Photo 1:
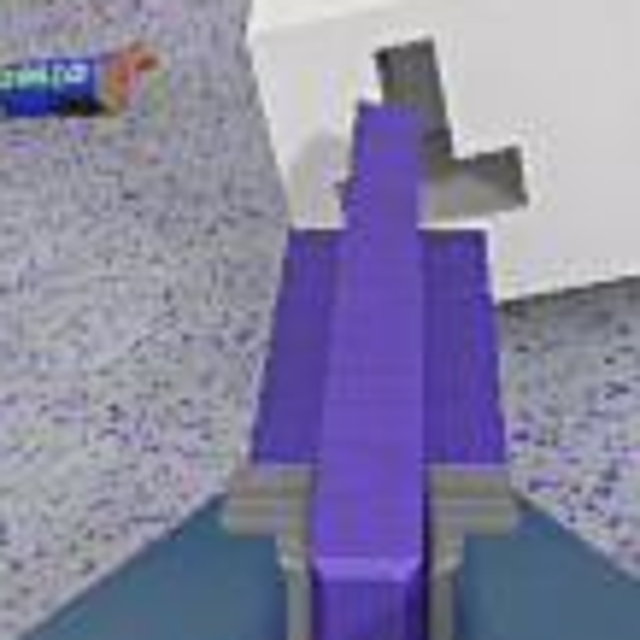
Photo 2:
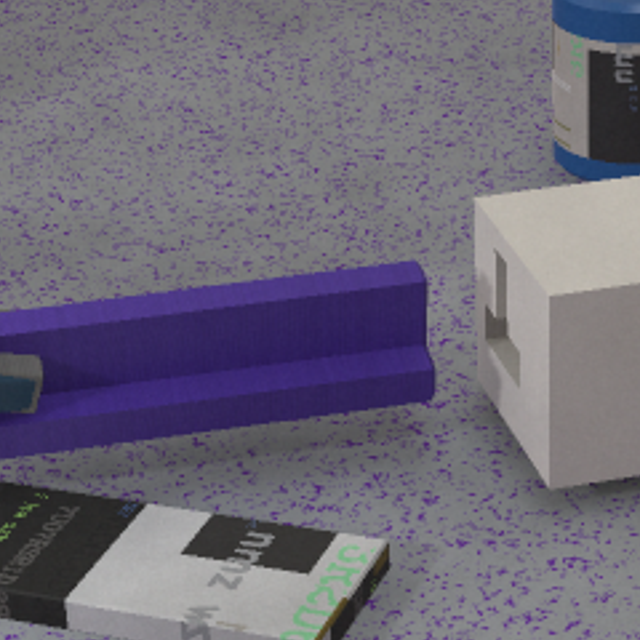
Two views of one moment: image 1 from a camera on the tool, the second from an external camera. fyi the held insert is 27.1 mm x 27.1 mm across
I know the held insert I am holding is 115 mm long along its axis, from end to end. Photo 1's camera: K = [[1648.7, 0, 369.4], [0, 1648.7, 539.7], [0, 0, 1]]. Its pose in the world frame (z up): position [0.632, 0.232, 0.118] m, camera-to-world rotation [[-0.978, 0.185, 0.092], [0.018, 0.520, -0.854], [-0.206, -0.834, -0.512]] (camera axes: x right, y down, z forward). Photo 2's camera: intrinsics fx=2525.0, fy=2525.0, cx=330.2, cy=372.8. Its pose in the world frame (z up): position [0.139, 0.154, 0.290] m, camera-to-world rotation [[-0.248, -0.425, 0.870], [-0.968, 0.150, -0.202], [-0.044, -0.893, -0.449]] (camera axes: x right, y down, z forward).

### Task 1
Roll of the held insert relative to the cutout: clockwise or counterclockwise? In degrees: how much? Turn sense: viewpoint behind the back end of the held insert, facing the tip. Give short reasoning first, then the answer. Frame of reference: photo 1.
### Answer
Across its tip, its midline runs from [297, 196] to [477, 197]
Matched to the cutout, that would run from [299, 213] to [476, 179]
So it's rolled about 12° clockwise
So: clockwise, 12°
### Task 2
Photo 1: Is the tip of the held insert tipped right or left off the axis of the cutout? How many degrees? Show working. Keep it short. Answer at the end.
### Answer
Tip at [387, 196]
50 mm back along its center line: [380, 353]
If it were straight, that would be at [391, 352]
The difference has a component of 10.8 px left
At about 9.0 px/mm, that's 10.8 / 9.0 = 1.2 mm
Its back end leans asin(1.2 / 50) = 1° that way, so its tip points right
So: right, 1°
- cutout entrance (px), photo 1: [421, 137]
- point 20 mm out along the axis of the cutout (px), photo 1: [425, 183]
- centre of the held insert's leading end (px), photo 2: [423, 318]
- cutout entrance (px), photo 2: [501, 310]
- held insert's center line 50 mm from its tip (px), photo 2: [207, 346]
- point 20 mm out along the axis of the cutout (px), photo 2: [416, 322]
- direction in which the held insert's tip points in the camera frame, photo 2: [0.98, -0.13, 0.17]
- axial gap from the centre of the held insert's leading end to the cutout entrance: 17.0 mm
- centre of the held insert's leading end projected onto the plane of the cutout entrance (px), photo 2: [494, 307]
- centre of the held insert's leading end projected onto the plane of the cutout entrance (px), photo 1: [386, 156]
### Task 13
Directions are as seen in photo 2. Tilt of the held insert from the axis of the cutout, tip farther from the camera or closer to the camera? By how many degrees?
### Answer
closer, 1°
